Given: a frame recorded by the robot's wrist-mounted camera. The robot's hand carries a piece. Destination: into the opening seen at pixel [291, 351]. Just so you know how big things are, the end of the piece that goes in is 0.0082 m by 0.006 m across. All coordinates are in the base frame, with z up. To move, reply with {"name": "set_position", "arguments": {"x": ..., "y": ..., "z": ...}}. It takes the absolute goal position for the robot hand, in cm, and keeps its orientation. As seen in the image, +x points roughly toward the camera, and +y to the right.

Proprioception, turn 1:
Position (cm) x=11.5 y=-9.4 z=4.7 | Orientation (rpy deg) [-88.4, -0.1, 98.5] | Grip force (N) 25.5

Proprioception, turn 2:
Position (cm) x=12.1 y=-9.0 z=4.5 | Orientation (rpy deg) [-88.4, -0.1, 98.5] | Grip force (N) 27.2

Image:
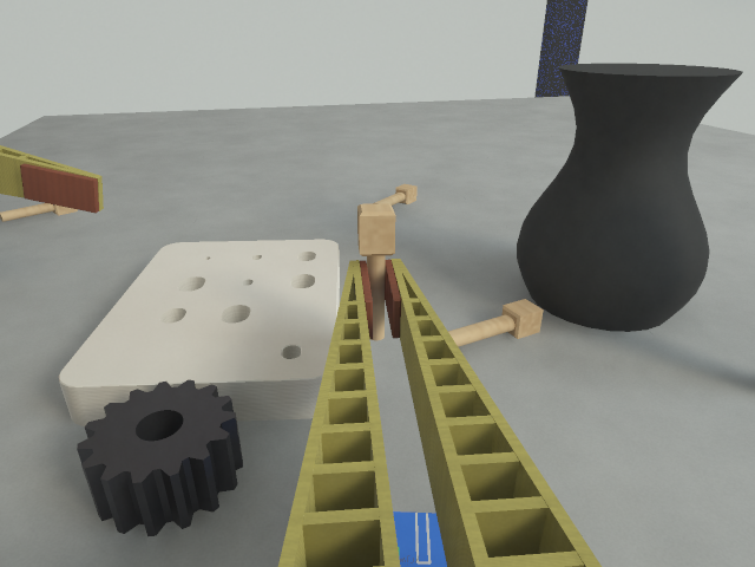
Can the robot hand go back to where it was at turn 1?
{"name": "set_position", "arguments": {"x": 11.5, "y": -9.4, "z": 4.7}}
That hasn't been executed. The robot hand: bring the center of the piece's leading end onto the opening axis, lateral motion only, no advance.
{"name": "set_position", "arguments": {"x": 12.4, "y": -12.0, "z": 4.5}}
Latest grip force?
27.2 N
